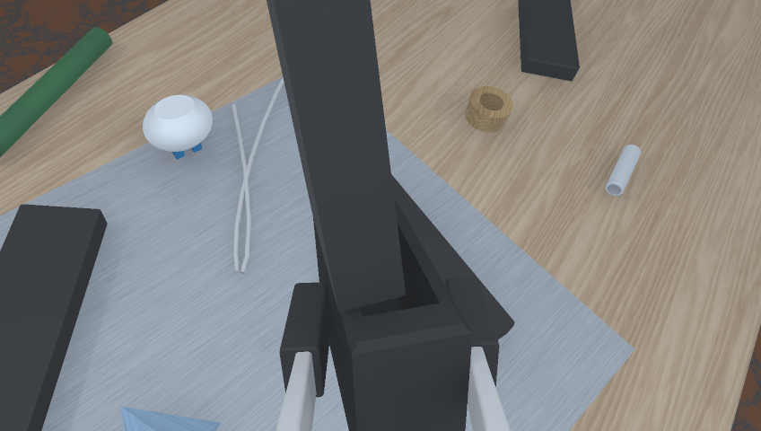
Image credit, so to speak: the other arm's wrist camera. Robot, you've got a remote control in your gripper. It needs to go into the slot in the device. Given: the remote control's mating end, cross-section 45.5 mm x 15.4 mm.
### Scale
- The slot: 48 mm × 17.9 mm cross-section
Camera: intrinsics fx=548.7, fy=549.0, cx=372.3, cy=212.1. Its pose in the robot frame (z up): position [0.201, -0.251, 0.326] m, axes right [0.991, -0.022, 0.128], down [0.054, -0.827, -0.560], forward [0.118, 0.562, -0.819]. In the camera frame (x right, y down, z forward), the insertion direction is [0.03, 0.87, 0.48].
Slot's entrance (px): (377, 252)
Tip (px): (353, 251)
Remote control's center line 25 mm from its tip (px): (338, 165)
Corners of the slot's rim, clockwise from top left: (329, 214), (388, 206), (440, 303), (362, 316)
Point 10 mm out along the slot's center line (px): (376, 219)
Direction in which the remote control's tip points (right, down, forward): [0.12, 0.84, 0.52]
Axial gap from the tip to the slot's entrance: 1 mm
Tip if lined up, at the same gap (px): (377, 248)
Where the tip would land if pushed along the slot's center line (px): (353, 256)

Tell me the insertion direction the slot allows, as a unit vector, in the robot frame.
[0.14, -0.45, -0.88]

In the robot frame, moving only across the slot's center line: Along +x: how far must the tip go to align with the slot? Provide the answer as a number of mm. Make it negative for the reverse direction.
6

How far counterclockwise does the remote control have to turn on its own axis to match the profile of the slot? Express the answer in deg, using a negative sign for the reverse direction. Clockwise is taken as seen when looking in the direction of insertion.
0

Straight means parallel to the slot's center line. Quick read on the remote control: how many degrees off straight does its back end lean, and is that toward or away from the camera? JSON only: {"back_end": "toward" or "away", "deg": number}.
{"back_end": "toward", "deg": 2}

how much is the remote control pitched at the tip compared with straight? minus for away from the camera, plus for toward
-2°

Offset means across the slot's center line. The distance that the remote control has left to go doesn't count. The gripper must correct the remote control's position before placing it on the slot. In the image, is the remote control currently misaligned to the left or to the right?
To the left

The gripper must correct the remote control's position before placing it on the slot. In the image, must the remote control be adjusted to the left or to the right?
To the right

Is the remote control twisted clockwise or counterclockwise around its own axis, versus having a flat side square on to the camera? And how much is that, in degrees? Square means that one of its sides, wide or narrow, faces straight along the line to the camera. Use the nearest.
5° counterclockwise

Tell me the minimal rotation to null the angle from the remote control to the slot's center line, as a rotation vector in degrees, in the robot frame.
[-2, 5, -3]

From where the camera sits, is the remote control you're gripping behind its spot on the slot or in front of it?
In front

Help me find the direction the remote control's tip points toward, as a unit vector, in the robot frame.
[0.23, -0.41, -0.88]
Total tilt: 6°
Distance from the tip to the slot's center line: 6 mm
